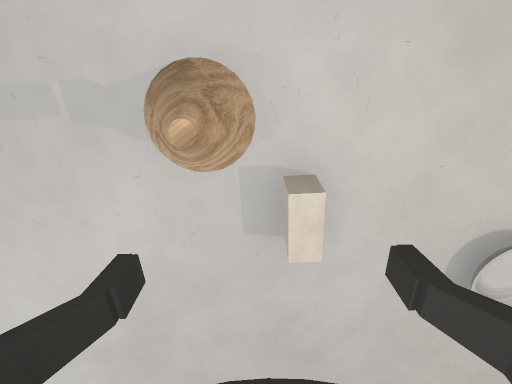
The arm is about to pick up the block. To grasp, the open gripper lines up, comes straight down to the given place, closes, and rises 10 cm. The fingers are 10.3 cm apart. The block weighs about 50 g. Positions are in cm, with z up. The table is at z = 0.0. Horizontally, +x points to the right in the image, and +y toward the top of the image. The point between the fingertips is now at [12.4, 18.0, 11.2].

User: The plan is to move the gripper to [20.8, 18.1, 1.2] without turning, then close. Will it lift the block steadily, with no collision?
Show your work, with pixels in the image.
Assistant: Open fingertips: [302, 180] and [437, 175]
Their height above the table: 1.2 cm
Way in: a finger hits the block at [307, 193].
Answer: No

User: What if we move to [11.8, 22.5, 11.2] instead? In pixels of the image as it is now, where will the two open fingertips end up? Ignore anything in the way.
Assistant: [103, 168] and [396, 156]

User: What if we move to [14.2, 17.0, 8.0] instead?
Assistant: [201, 244] and [389, 237]

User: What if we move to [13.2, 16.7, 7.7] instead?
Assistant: [185, 244] and [368, 238]

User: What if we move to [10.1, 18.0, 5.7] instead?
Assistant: [141, 207] and [308, 201]
